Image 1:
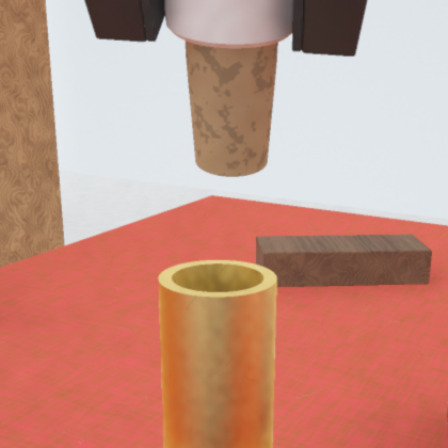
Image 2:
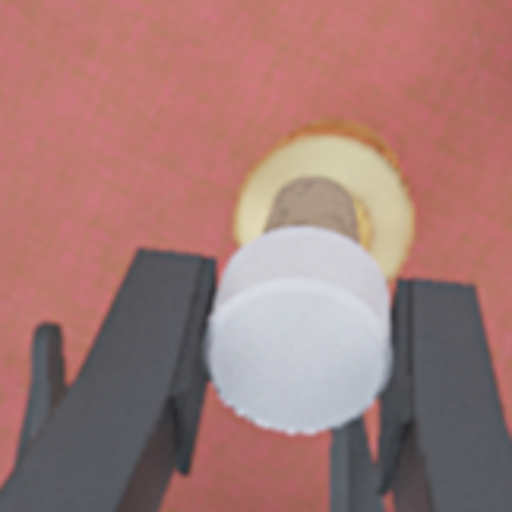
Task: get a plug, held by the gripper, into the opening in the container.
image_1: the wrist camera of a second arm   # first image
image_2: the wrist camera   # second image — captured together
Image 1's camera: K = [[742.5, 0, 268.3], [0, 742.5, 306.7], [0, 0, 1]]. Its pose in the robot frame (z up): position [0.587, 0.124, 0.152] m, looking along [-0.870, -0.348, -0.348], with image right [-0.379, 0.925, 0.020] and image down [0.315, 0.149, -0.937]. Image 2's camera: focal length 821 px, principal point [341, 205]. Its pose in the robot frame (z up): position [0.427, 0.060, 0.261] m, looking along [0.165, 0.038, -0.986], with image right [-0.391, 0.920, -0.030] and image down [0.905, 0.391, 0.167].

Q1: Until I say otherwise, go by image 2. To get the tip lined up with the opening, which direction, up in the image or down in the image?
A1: down
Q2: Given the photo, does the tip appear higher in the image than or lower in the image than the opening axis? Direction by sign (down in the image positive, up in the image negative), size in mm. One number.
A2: -15.0
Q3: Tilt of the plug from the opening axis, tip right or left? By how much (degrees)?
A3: 0°
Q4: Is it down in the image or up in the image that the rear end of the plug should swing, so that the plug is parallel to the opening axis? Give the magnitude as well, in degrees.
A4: up, 17°
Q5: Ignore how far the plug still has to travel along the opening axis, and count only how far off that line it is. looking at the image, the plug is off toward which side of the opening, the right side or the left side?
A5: the right side
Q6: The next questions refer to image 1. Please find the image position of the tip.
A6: [231, 160]
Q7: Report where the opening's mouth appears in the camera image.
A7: [217, 277]
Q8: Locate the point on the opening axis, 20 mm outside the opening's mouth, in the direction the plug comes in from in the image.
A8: [217, 170]
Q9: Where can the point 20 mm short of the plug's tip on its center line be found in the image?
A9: [231, 59]
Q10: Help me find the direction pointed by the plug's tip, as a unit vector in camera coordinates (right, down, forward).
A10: [-0.03, 0.80, 0.60]
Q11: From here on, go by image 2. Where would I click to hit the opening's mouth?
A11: [310, 273]
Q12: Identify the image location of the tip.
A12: [313, 214]
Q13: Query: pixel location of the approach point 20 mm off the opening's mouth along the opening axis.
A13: [302, 303]
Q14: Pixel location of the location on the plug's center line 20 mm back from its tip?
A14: [306, 277]
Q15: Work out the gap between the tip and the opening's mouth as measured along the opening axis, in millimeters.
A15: 19.4 mm
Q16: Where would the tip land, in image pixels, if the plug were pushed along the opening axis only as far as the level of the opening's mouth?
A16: [320, 195]
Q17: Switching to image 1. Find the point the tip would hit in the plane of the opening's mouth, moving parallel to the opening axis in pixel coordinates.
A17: [231, 254]
